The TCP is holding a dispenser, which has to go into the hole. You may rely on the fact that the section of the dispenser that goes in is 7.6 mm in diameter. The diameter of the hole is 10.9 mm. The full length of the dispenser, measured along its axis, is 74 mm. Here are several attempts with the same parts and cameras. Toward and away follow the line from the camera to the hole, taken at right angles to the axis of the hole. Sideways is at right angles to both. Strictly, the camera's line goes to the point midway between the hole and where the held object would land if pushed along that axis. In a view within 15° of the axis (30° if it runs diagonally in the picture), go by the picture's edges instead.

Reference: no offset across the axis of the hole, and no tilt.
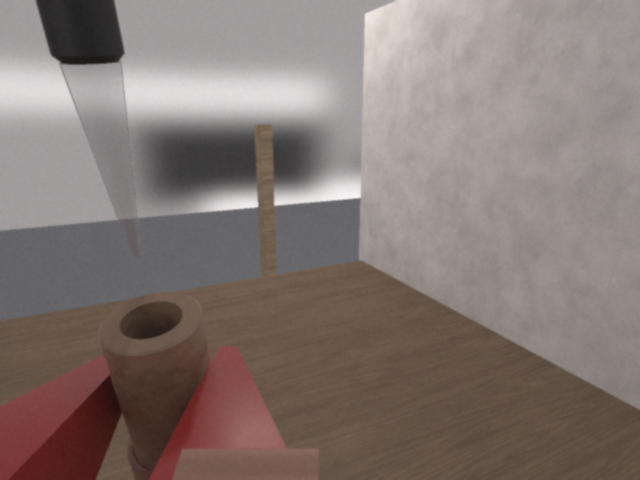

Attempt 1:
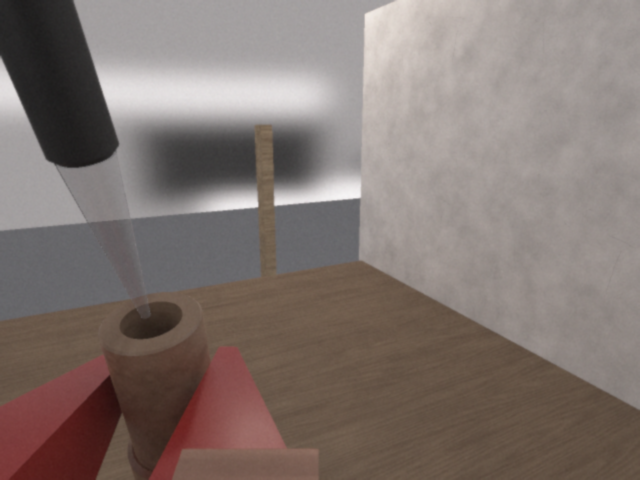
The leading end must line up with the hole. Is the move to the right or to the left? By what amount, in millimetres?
right, 0.8 mm

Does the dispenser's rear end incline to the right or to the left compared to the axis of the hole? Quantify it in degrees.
left, 5°

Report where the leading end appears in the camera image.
(145, 315)

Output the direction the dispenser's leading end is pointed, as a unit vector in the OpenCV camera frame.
[0.02, 0.81, 0.58]

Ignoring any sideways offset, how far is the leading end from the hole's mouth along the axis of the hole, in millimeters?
3.0 mm

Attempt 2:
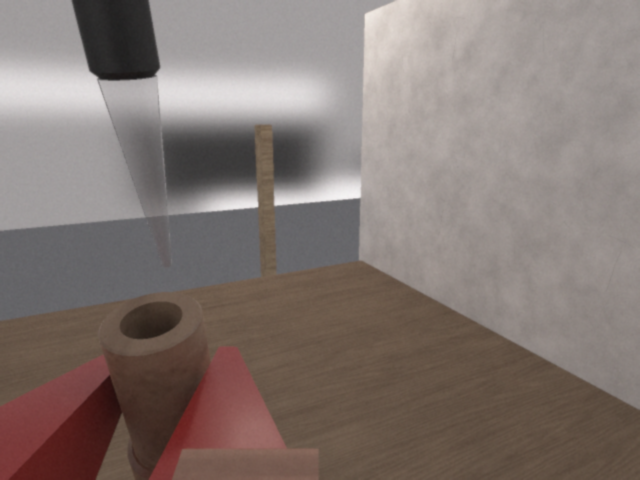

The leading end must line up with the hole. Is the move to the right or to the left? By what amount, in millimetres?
left, 4.4 mm

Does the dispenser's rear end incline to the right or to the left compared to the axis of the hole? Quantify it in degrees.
left, 1°

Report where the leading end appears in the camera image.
(167, 265)

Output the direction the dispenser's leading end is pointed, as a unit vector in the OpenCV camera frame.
[0.01, 0.88, 0.47]

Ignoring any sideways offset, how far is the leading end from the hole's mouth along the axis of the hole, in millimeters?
11.8 mm

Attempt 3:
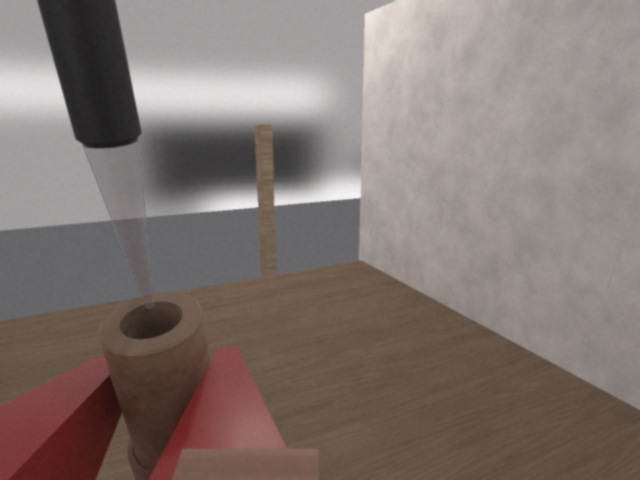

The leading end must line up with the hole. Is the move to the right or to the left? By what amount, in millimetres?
left, 0.2 mm

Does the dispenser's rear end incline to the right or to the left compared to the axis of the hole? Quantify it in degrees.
0°

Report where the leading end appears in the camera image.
(149, 306)

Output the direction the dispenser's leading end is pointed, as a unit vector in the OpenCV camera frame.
[0.00, 0.89, 0.46]

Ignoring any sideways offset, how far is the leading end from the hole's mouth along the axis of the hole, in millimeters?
2.8 mm

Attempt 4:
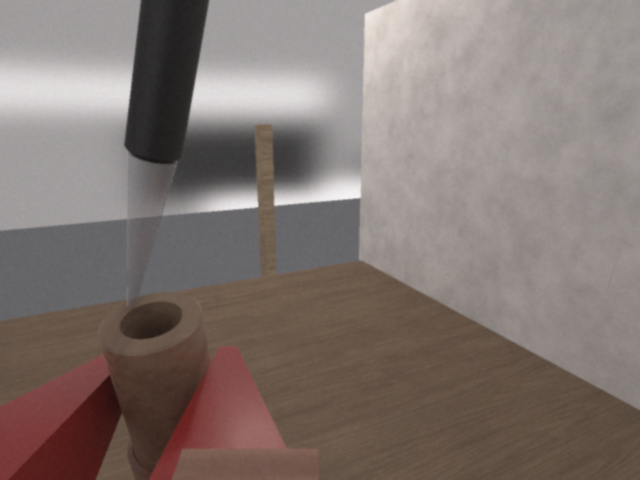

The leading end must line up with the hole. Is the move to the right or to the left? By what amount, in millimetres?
right, 2.8 mm

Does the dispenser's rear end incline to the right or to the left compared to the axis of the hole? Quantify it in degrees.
right, 17°

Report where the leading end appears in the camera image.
(131, 305)

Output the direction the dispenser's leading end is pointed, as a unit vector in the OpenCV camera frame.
[-0.29, 0.88, 0.38]

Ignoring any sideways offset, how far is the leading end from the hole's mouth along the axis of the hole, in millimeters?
0.4 mm

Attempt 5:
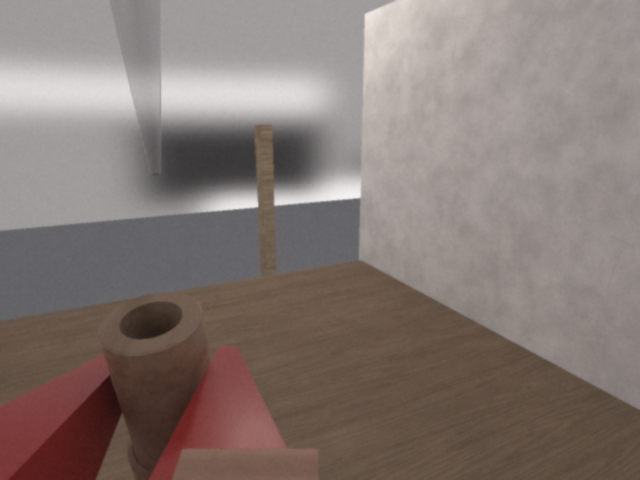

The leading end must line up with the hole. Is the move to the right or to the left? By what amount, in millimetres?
left, 5.3 mm

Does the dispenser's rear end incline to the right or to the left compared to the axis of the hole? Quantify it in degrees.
right, 4°

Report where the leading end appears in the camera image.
(155, 174)

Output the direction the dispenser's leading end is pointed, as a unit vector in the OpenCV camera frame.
[-0.03, 0.92, 0.39]

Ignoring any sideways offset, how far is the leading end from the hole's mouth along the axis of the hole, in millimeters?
27.2 mm

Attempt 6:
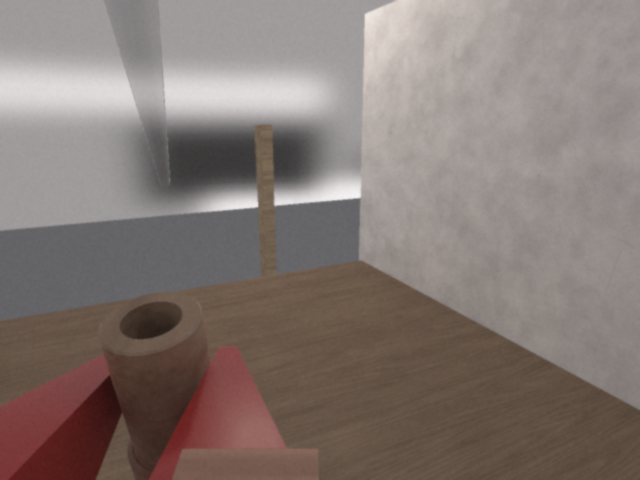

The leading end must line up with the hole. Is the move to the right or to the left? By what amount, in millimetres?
left, 6.6 mm

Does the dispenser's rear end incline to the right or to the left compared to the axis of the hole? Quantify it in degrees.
0°

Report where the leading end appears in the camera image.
(165, 184)

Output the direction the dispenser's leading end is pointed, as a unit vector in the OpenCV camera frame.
[0.00, 0.89, 0.46]

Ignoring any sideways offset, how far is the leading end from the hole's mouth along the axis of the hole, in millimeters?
24.1 mm

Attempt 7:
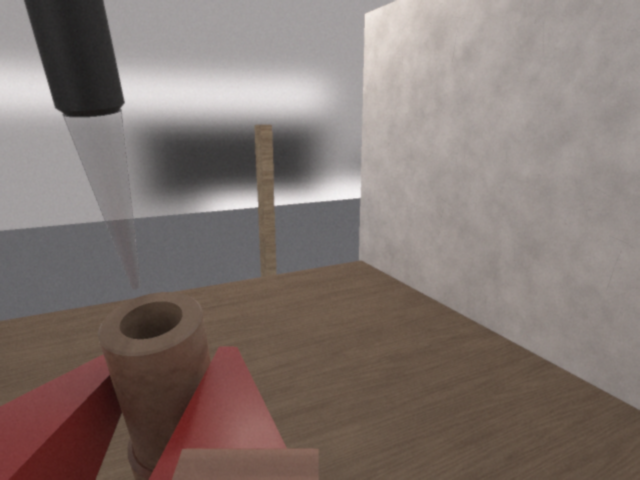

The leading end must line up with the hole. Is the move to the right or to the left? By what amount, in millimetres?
right, 1.2 mm

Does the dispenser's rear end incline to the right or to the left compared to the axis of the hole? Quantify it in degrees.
0°

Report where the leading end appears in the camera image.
(136, 286)

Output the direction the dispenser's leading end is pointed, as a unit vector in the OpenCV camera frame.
[0.00, 0.89, 0.47]

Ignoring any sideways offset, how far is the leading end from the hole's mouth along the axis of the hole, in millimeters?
7.1 mm
